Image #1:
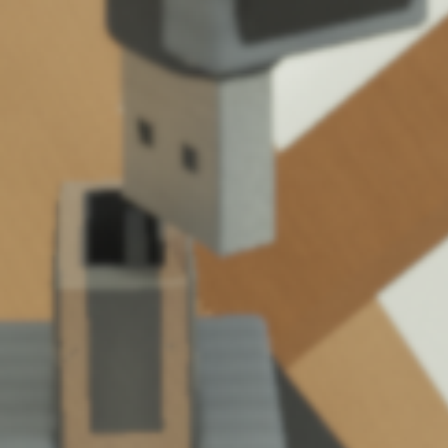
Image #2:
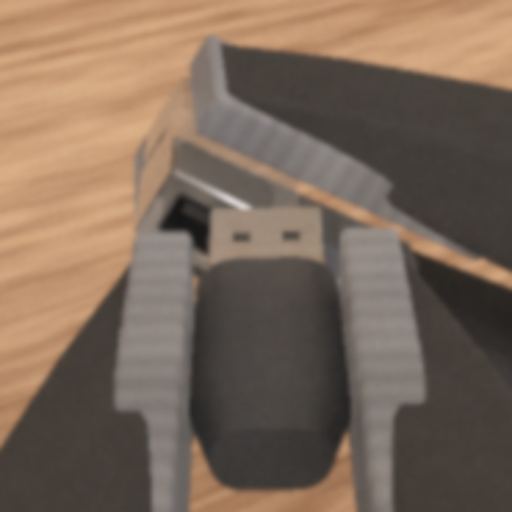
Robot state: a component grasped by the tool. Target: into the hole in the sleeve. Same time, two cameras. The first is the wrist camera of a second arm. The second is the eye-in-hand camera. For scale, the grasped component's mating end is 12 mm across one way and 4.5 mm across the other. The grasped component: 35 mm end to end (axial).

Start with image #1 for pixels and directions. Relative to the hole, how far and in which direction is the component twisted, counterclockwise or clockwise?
It's twisted 31° counterclockwise.

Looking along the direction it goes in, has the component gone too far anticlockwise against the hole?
Yes

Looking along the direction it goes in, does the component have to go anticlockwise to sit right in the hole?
No

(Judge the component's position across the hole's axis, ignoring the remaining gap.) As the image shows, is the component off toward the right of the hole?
Yes

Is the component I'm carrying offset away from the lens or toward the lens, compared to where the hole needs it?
It's offset toward the lens.

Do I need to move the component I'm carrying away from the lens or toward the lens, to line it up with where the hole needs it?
I need to move it away from the lens.

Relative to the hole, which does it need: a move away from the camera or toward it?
away
